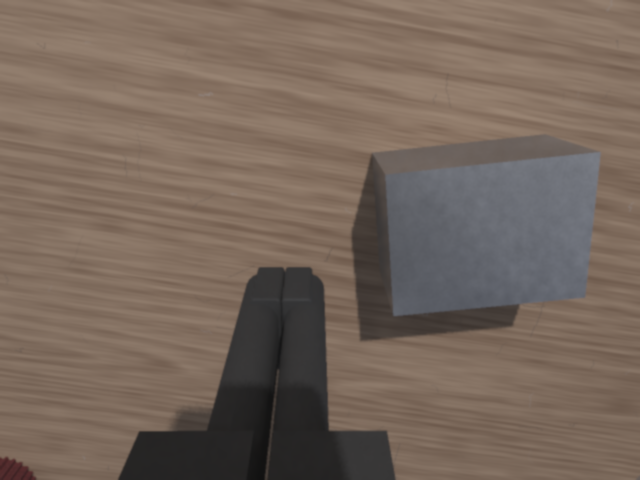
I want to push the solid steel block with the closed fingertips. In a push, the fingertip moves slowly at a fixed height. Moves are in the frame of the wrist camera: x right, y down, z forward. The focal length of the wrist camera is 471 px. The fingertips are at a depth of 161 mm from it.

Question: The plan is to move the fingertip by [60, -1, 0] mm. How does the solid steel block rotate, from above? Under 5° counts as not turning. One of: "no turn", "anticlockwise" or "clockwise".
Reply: anticlockwise

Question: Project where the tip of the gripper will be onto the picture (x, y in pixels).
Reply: [462, 295]

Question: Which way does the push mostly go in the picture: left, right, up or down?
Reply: right

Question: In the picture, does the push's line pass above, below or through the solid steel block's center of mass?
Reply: Below it

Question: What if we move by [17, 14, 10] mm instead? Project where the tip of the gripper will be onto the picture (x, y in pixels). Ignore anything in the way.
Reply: [333, 335]

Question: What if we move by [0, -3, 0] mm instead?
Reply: [285, 289]
